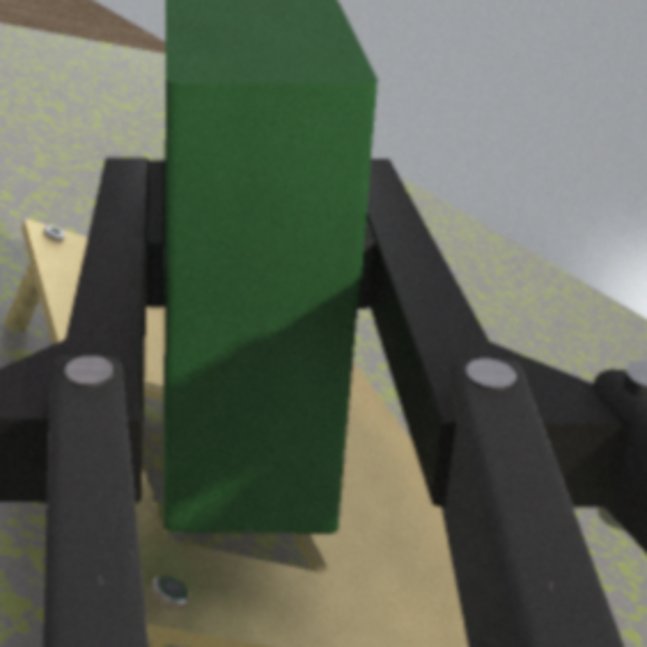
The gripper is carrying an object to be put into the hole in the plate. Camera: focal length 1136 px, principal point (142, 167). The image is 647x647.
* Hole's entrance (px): (211, 464)
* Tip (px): (242, 438)
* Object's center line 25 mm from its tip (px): (248, 293)
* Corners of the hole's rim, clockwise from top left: (116, 376), (241, 409), (323, 569), (172, 536)
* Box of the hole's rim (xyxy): [116, 376, 323, 569]
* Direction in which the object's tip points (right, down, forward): [0.00, 0.91, 0.41]
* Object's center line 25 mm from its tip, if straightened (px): (313, 295)
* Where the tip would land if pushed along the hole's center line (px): (222, 477)

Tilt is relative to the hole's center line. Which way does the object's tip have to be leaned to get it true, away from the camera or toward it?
Toward

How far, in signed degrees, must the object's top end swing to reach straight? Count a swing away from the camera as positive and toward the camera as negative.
+15°

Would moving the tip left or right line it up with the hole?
Left

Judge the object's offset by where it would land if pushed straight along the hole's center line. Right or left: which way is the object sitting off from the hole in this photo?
right

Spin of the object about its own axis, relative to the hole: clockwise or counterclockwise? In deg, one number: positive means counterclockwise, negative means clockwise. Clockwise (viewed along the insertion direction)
-12

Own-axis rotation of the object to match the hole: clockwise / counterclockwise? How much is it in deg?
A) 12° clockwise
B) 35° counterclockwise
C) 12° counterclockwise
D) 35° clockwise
C

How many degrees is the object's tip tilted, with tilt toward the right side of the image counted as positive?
19°

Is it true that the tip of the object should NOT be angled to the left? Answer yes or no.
no

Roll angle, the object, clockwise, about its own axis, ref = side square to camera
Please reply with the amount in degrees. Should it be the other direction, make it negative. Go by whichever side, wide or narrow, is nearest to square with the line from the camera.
-5

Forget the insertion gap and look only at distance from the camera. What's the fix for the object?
Move it away from the camera.

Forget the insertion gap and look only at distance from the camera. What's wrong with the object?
Too close to the camera.
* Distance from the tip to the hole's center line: 3 mm
